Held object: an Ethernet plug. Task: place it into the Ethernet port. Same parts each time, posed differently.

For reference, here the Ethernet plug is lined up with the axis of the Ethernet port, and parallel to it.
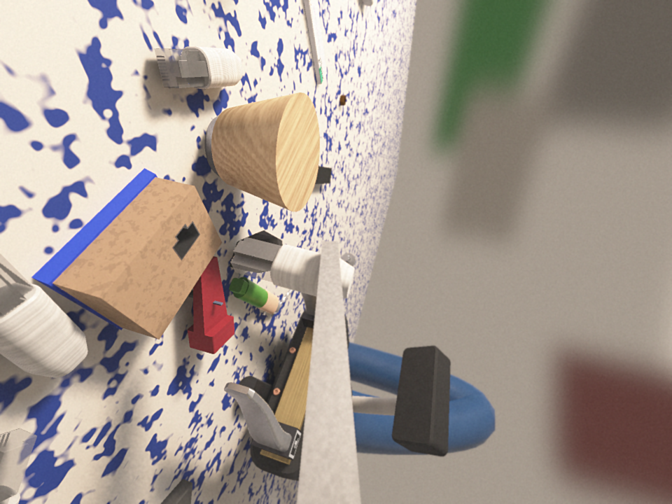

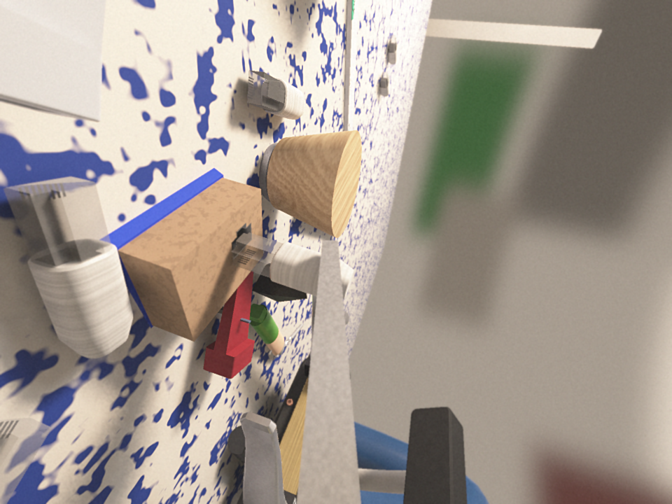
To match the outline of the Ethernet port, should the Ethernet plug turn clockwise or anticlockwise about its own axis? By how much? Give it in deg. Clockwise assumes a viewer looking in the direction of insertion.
Clockwise, 2°
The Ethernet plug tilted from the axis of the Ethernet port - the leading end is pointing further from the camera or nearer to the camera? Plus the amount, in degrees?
0°
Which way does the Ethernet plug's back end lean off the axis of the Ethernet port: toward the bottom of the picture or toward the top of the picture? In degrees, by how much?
0°
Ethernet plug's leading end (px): (240, 248)
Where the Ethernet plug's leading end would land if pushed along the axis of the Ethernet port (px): (238, 247)
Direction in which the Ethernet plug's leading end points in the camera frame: [-0.94, -0.30, 0.14]
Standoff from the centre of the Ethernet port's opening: 0.1 cm

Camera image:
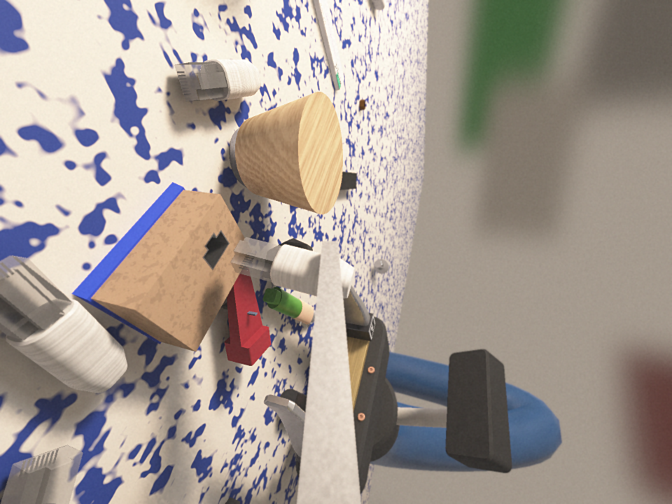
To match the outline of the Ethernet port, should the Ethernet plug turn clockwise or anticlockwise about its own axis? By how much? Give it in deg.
0°
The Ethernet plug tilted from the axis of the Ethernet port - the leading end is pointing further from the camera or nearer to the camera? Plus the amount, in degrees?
Nearer, 7°
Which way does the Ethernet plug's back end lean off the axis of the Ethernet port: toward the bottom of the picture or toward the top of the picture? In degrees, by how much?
Down, 4°
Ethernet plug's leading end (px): (240, 254)
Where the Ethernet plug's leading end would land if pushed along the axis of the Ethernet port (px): (217, 250)
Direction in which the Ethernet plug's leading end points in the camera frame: [-0.96, -0.24, 0.14]
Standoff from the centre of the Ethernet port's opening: 1.0 cm

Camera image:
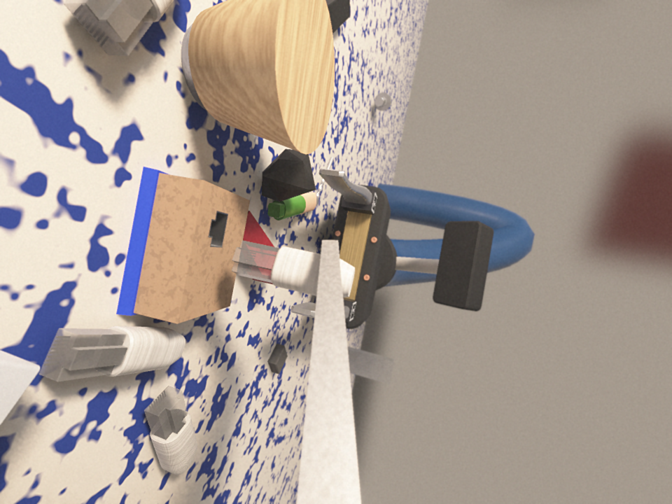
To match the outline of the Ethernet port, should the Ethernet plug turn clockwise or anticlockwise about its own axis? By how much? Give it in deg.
Anticlockwise, 17°
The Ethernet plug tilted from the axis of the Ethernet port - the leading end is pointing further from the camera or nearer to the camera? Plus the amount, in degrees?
0°
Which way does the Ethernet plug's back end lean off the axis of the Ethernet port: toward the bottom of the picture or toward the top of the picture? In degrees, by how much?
Down, 1°
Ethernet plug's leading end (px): (240, 257)
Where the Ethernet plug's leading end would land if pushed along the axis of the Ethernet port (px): (215, 252)
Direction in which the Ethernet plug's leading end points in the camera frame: [-0.97, -0.20, 0.15]
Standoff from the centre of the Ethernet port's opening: 1.0 cm

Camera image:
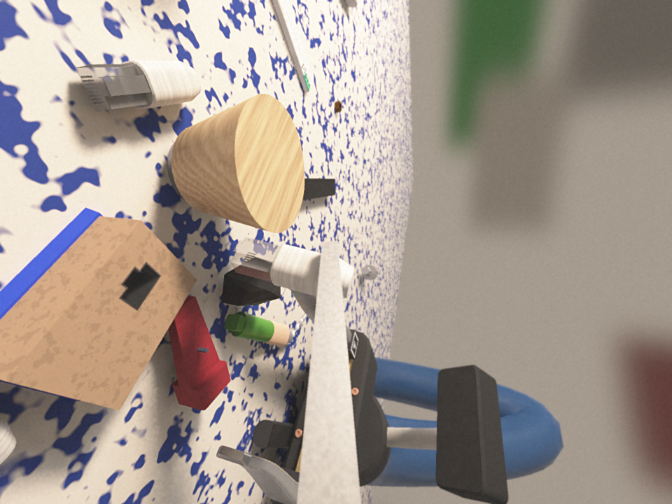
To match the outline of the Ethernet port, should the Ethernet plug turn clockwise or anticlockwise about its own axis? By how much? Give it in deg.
0°
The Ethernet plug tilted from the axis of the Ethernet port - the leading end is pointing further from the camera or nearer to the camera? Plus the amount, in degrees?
Nearer, 6°
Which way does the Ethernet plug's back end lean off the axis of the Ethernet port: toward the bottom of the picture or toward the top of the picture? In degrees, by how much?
Down, 7°
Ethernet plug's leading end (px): (240, 254)
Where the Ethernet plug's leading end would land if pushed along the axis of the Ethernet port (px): (193, 248)
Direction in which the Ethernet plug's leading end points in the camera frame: [-0.96, -0.24, 0.14]
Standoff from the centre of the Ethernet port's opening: 2.0 cm

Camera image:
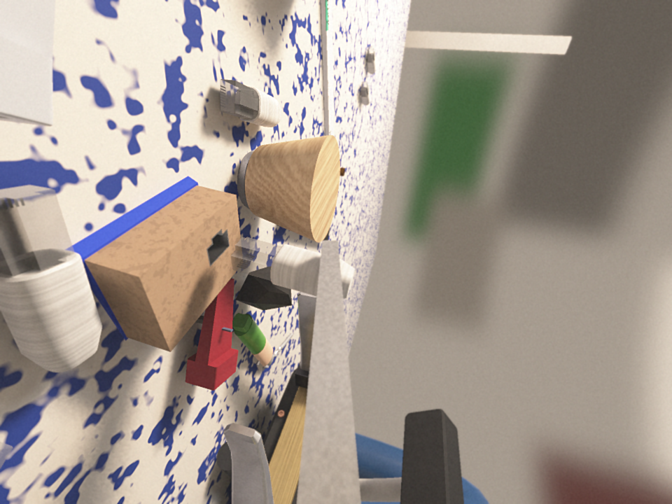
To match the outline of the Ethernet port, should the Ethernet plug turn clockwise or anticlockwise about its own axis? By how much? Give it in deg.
0°
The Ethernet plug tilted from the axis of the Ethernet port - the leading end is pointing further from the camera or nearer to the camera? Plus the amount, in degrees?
0°
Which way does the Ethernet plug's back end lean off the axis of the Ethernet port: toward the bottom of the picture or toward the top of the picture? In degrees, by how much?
0°
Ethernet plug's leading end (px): (239, 252)
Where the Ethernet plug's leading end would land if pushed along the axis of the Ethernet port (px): (218, 247)
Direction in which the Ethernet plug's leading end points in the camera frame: [-0.96, -0.25, 0.12]
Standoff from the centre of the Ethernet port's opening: 0.8 cm

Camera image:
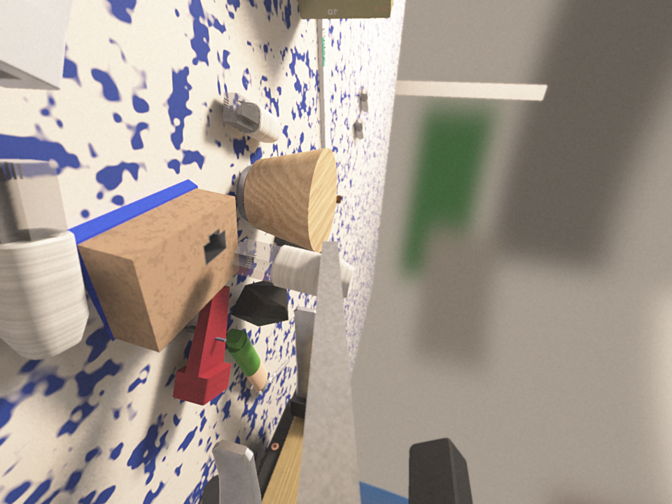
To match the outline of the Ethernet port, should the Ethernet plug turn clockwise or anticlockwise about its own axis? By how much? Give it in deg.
Clockwise, 23°
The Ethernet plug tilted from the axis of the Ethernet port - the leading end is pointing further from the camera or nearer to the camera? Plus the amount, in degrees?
0°
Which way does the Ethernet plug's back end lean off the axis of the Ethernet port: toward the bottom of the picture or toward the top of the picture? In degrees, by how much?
0°
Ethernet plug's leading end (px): (240, 255)
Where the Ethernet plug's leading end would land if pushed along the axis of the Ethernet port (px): (218, 250)
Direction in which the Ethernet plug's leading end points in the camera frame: [-0.96, -0.22, 0.15]
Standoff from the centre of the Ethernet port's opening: 0.9 cm

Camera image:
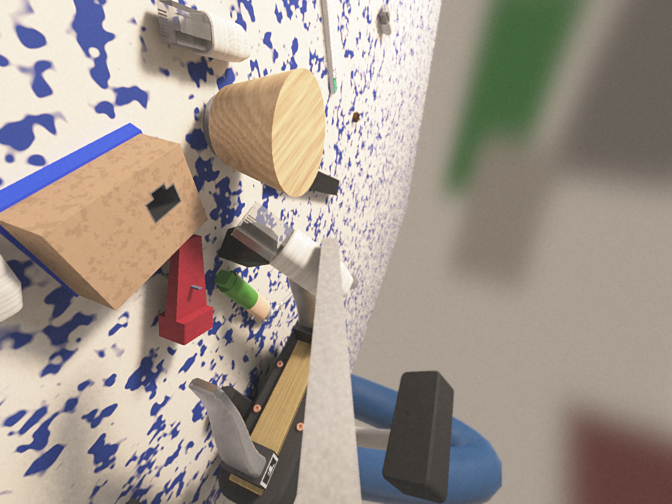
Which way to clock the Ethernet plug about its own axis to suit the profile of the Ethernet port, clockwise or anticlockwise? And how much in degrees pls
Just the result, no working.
Clockwise, 10°
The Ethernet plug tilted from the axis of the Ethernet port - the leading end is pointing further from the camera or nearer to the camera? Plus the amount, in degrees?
Nearer, 29°
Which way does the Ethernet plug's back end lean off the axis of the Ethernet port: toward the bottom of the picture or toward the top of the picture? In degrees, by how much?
Down, 19°
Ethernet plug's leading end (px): (243, 217)
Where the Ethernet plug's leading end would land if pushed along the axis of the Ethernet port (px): (165, 194)
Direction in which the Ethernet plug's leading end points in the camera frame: [-0.76, -0.58, -0.28]
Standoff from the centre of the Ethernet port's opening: 3.0 cm
